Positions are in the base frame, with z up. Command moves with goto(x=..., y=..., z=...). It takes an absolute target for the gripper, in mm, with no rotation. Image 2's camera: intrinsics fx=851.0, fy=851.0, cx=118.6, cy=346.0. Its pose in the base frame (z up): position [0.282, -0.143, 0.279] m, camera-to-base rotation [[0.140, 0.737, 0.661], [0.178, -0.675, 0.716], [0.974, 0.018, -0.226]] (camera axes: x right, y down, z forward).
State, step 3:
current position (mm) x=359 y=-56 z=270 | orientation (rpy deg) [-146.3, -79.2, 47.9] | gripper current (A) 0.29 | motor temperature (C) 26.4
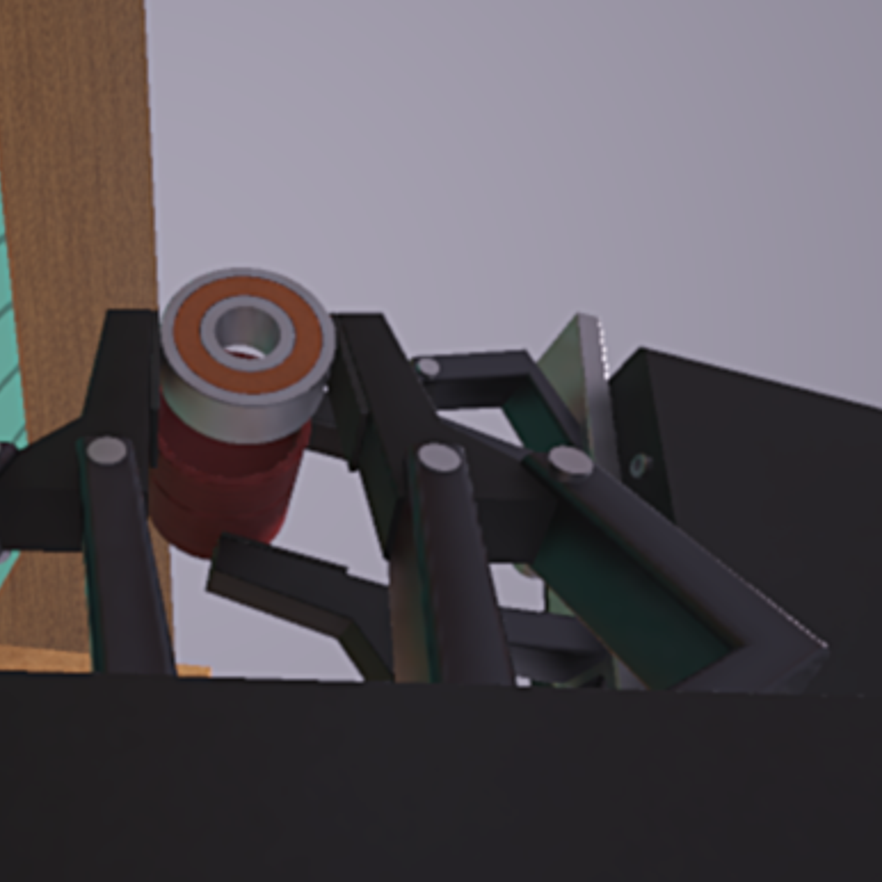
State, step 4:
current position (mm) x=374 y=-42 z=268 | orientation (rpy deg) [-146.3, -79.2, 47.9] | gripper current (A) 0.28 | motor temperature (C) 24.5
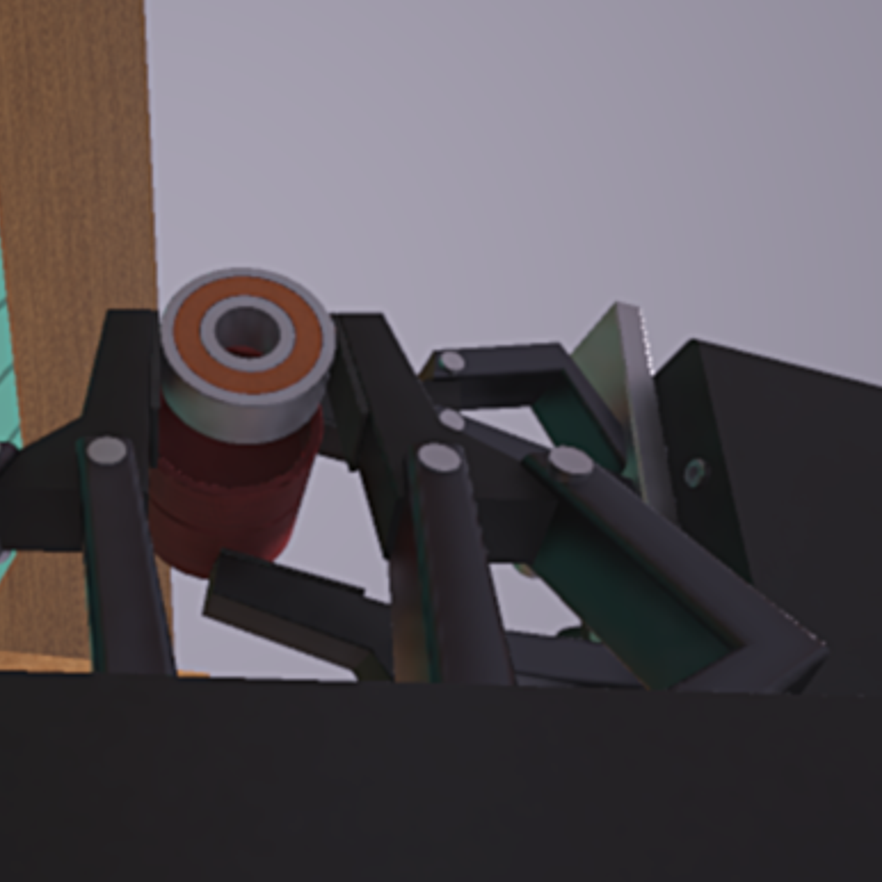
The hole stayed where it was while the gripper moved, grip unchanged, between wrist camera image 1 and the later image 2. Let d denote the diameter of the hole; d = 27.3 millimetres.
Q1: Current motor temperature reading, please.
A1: 24.5 C

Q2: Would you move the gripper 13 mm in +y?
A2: goto(x=374, y=-29, z=268)

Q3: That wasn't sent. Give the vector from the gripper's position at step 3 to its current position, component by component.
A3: x=15 y=14 z=-2
